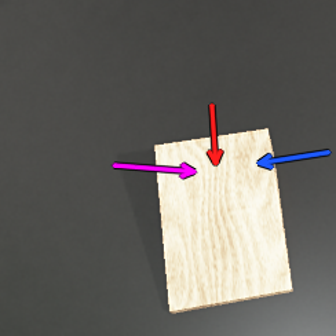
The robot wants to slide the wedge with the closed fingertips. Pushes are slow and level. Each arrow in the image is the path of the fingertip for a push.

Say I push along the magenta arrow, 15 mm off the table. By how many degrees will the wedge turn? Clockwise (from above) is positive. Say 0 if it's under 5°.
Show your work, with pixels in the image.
The push goes from (114, 165) to (193, 171).
In the image, it goes mostly right.
The center of mass is at (222, 202). Projected to the push's height, it's at (218, 194).
The push's line passes above the center of mass.
Pushing right, above the center of mass, turns it clockwise.
Answer: 19
